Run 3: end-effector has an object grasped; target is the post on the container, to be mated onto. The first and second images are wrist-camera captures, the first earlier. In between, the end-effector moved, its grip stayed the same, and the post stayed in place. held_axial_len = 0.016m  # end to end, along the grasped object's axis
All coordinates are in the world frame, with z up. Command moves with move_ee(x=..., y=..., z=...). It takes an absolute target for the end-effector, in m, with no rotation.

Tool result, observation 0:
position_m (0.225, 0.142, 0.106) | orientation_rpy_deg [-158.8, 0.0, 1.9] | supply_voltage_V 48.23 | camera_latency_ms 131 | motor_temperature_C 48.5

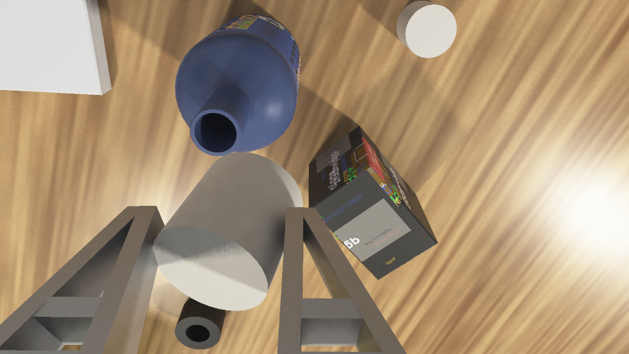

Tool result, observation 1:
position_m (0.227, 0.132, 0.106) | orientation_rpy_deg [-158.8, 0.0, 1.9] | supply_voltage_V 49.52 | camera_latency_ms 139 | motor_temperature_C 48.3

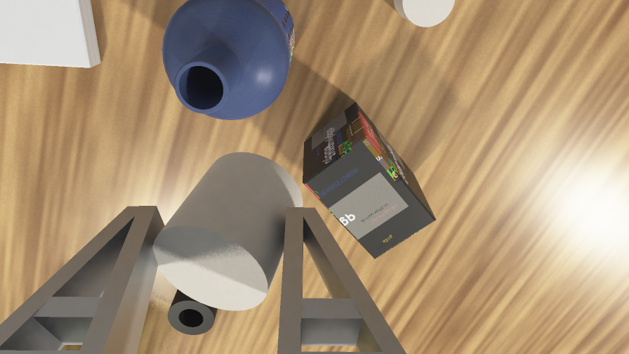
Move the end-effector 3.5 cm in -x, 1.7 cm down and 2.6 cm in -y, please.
move_ee(x=0.192, y=0.106, z=0.089)
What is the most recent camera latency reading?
139 ms
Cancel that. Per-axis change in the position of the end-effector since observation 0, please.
(0.002, -0.010, 0.000)
